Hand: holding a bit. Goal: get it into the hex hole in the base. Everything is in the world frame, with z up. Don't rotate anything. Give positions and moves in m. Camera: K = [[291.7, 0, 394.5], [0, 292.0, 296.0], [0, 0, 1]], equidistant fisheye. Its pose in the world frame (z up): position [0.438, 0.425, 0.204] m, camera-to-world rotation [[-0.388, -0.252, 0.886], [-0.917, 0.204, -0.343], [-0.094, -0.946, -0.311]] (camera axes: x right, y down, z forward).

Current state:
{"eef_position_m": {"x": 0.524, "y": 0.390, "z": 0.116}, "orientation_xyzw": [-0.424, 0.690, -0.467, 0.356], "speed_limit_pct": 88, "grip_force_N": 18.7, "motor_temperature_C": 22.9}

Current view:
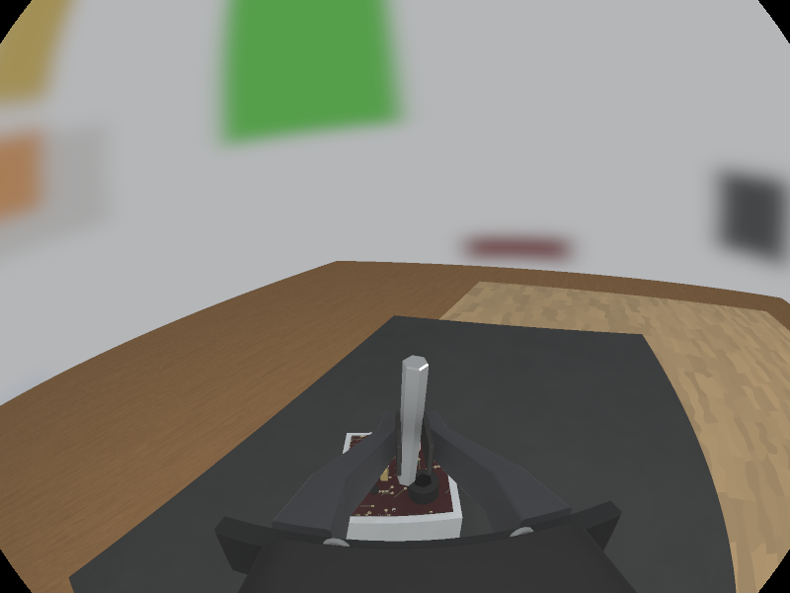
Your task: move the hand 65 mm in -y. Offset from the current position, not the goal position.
{"x": 0.000, "y": -0.065, "z": 0.000}
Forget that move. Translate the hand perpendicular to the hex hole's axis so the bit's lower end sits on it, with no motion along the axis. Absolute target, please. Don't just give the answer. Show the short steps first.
Now at {"x": 0.524, "y": 0.390, "z": 0.116}
Move by {"x": -0.004, "y": -0.008, "z": 0.000}
x: 0.524 - 0.004 = 0.520
y: 0.390 - 0.008 = 0.382
z: 0.116 + 0.000 = 0.116
Answer: {"x": 0.520, "y": 0.382, "z": 0.116}
